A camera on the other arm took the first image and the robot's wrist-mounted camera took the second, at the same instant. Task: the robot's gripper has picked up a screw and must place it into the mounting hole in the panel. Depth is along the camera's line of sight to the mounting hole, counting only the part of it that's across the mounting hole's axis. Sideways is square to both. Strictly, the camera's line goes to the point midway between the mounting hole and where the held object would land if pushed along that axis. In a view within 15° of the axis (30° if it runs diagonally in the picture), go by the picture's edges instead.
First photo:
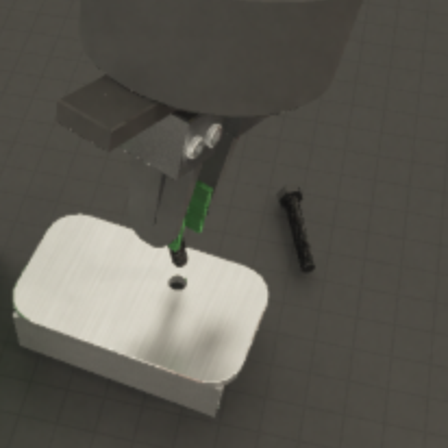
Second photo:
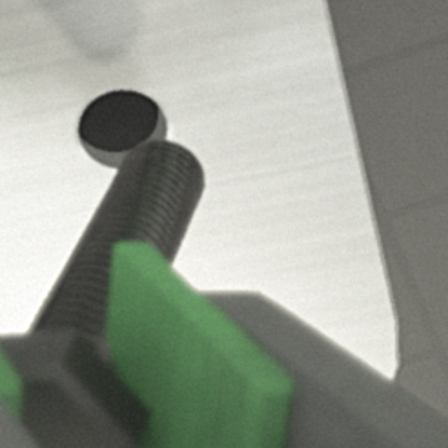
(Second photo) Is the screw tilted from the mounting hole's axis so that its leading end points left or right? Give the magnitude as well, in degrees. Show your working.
Leading end at (163, 174)
30 mm back along its center line: (76, 353)
If it were straight, that would be at (262, 367)
The difference has a component of 162.7 px left
At about 18.5 px/mm, that's 162.7 / 18.5 = 8.8 mm
Its rear end leans asin(8.8 / 30) = 17° that way, so its leading end points right
Final answer: Right, 17°
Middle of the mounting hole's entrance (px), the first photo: (177, 282)
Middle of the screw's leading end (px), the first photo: (180, 260)
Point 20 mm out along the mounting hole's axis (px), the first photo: (181, 248)
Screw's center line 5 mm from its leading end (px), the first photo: (178, 254)
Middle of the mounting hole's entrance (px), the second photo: (123, 131)
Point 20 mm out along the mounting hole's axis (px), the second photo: (168, 225)
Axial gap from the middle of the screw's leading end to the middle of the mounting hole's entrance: 11.7 mm
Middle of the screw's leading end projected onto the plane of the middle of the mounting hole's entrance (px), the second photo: (137, 124)
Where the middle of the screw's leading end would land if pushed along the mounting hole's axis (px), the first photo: (177, 279)
